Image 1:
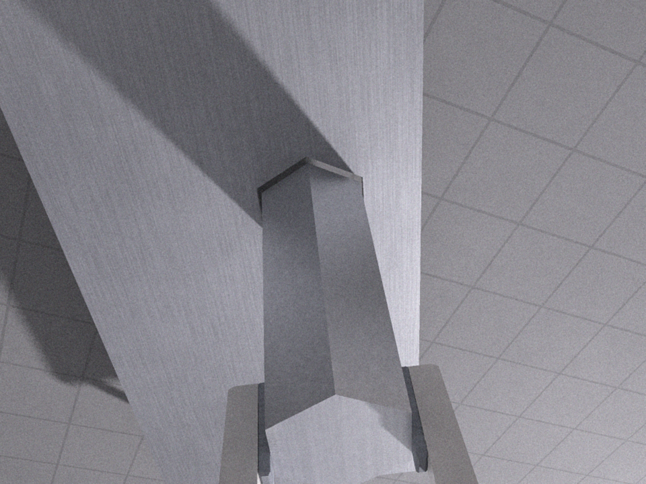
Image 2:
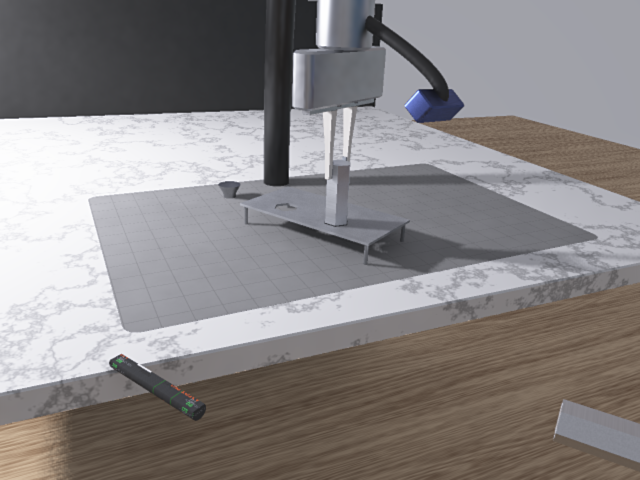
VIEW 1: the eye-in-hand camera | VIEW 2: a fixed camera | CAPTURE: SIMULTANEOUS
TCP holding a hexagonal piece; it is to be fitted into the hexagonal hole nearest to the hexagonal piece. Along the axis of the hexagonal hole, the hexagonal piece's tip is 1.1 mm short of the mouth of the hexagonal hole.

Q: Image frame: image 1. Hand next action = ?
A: It's lined up and straight, so guide it straight in.
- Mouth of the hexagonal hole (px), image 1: (312, 208)
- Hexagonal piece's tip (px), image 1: (313, 210)
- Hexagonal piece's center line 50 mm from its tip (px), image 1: (329, 348)
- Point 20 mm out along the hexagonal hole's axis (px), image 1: (317, 254)
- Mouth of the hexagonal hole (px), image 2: (336, 222)
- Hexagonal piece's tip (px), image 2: (336, 221)
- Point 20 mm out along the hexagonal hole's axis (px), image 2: (337, 206)
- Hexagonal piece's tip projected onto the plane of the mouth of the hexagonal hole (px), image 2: (336, 222)
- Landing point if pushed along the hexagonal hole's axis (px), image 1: (313, 207)
